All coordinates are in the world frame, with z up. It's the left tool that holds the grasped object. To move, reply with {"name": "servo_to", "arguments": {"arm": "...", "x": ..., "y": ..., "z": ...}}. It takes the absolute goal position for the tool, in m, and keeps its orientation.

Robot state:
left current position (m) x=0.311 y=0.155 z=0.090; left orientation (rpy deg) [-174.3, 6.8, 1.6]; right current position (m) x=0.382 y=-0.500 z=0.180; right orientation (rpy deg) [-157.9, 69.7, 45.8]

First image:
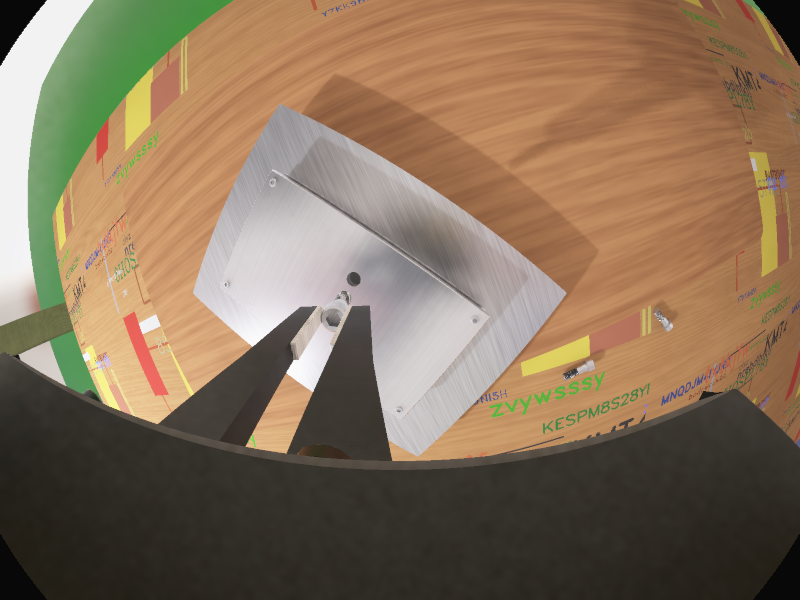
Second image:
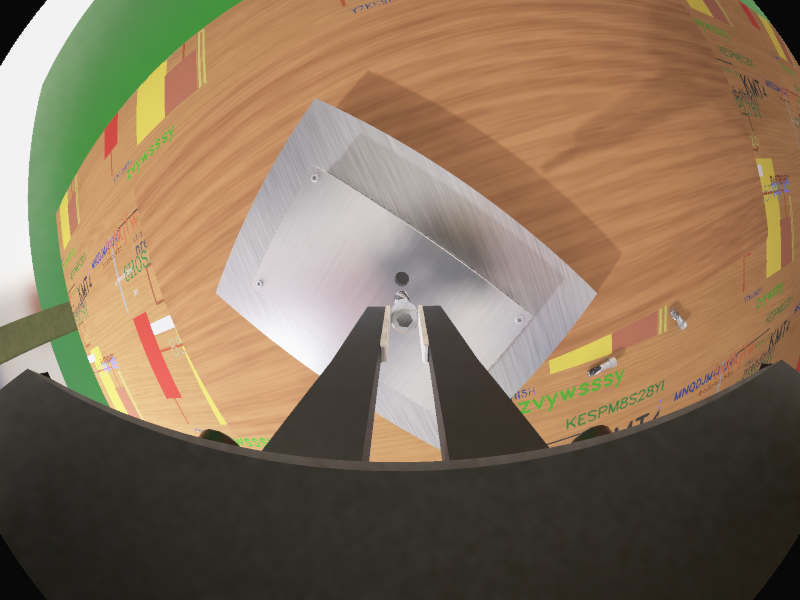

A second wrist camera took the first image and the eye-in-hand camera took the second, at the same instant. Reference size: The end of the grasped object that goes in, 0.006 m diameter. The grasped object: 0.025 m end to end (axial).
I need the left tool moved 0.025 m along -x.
{"name": "servo_to", "arguments": {"arm": "left", "x": 0.286, "y": 0.155, "z": 0.090}}
